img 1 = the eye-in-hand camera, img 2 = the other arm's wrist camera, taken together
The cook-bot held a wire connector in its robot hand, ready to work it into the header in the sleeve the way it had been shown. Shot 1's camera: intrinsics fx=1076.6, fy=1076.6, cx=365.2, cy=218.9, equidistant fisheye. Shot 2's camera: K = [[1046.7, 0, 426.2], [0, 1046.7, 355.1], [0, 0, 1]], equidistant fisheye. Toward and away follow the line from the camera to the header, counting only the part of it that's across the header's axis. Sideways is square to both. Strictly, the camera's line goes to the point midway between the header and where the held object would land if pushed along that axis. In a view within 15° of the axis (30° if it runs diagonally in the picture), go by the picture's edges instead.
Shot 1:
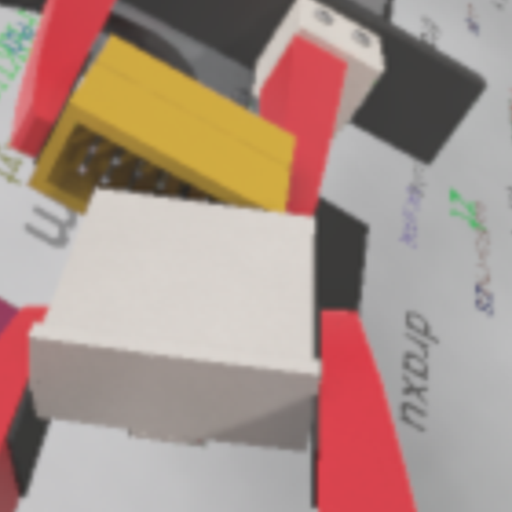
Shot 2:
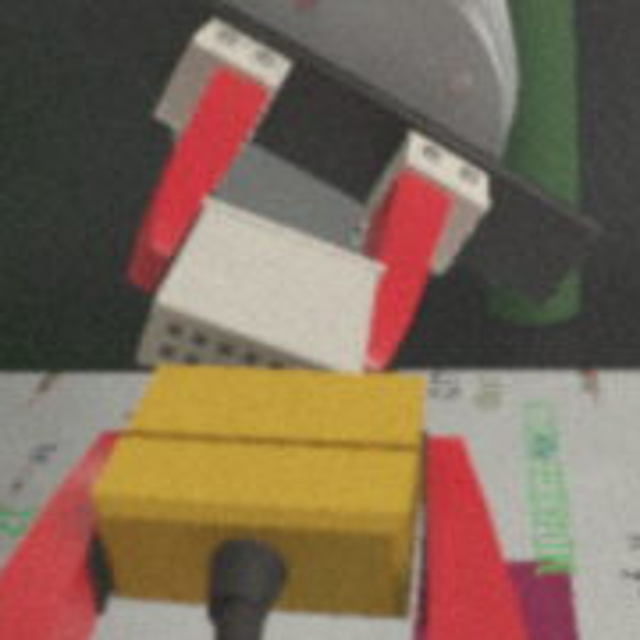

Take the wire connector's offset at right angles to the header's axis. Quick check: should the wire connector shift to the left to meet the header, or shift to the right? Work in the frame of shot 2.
It should shift to the right.

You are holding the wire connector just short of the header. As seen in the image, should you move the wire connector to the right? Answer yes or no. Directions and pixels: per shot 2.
Yes

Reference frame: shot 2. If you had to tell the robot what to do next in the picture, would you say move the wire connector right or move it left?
I'd say move it right.

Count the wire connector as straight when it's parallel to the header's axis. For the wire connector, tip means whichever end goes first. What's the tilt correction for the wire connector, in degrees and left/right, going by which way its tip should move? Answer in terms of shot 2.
2° left
